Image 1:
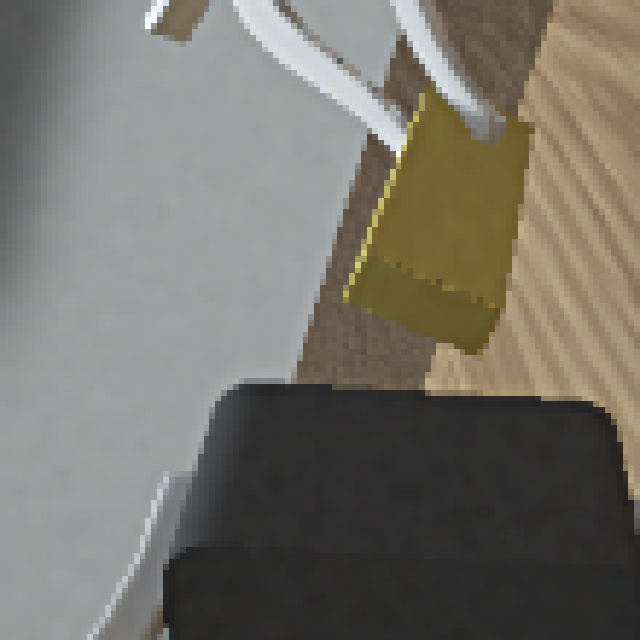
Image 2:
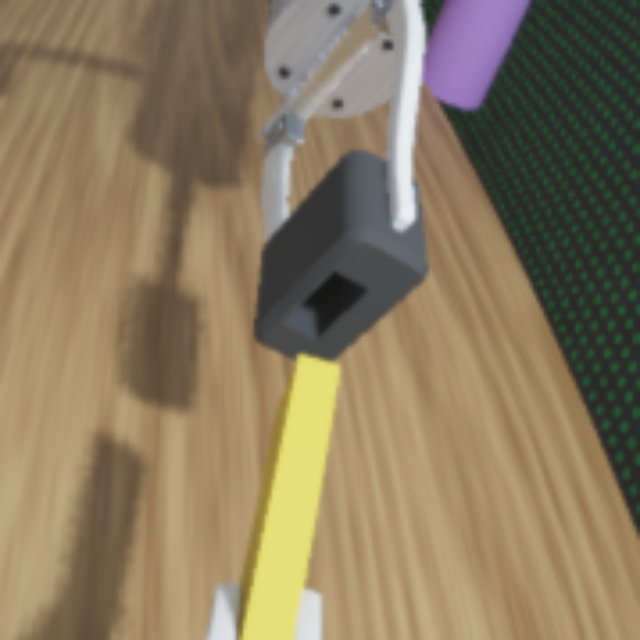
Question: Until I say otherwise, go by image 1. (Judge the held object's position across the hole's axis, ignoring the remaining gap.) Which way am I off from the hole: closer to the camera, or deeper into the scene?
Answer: Closer to the camera.

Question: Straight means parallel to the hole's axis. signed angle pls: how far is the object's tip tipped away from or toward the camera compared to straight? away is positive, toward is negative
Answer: +3.9°

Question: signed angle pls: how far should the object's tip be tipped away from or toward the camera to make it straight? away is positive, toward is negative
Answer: -3.9°

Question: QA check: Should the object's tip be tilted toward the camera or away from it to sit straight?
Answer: The tip should be tilted 3.9° toward the camera.

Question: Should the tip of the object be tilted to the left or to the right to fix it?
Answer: The tip should be tilted to the right.

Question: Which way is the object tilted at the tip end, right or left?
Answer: Left
